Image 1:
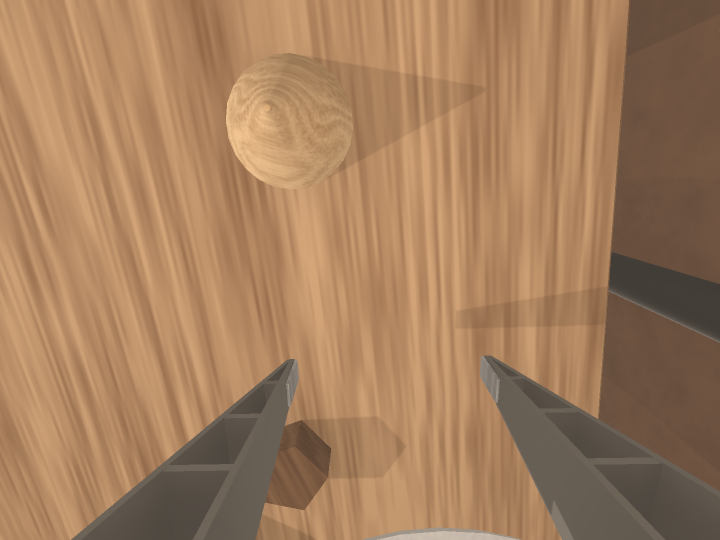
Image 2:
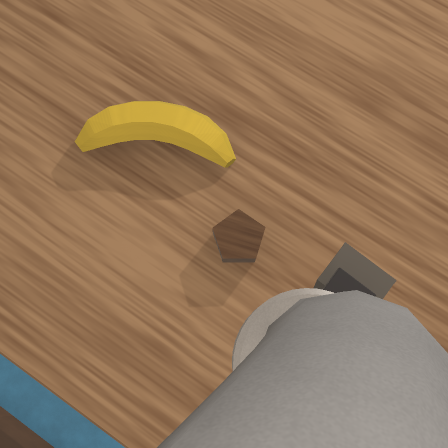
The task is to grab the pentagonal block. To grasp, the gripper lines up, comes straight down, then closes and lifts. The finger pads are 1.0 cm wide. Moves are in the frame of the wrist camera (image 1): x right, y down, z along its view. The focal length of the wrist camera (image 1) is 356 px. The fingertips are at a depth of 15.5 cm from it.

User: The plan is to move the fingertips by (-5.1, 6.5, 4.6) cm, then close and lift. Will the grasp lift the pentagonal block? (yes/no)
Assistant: yes

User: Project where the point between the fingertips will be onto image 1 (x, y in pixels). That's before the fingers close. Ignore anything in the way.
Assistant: (291, 460)

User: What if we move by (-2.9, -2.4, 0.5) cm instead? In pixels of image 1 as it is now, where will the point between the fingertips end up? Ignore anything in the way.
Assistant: (324, 310)
